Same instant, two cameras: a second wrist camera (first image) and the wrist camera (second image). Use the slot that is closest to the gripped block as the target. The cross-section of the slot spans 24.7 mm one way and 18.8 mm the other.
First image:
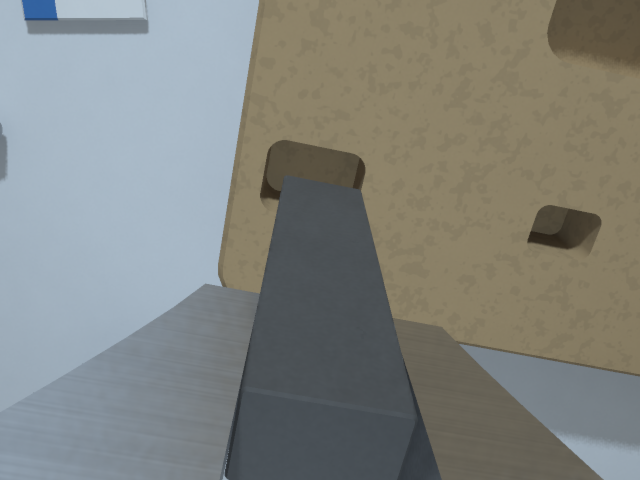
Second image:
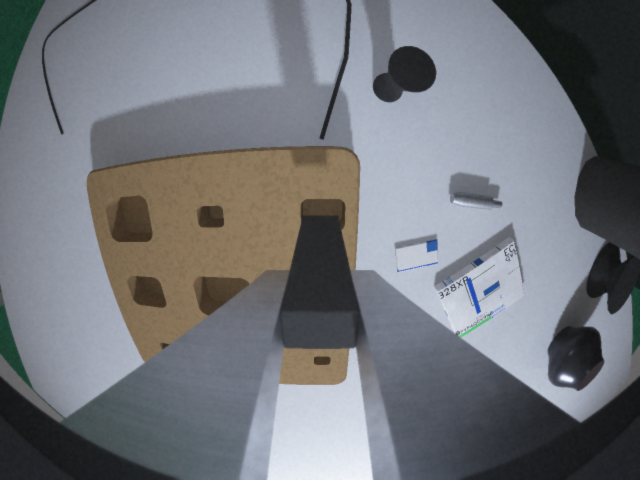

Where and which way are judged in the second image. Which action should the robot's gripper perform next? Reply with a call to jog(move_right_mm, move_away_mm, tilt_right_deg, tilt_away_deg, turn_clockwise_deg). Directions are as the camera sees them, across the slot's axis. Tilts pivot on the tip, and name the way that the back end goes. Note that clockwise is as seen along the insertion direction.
jog(1.4, -0.3, 0, 0, 0)
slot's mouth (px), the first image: (312, 183)
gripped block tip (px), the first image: (318, 206)
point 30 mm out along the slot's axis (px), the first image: (310, 223)
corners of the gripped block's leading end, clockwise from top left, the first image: (284, 174), (362, 189), (350, 237), (275, 222)
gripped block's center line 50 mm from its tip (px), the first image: (318, 316)
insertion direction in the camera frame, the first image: [0.00, -0.36, 0.93]
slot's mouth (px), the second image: (322, 215)
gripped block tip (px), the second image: (320, 226)
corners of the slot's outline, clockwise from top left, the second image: (300, 198), (345, 198), (344, 231), (301, 231)
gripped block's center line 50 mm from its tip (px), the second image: (320, 275)
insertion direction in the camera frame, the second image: [0.00, -0.36, 0.93]
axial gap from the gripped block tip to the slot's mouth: 18.9 mm
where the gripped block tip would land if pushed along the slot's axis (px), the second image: (320, 215)
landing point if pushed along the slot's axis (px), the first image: (318, 183)

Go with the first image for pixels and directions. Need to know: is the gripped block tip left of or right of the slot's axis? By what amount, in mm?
right, 1.5 mm

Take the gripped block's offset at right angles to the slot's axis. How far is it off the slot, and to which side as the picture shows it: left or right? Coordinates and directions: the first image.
1.5 mm to the right
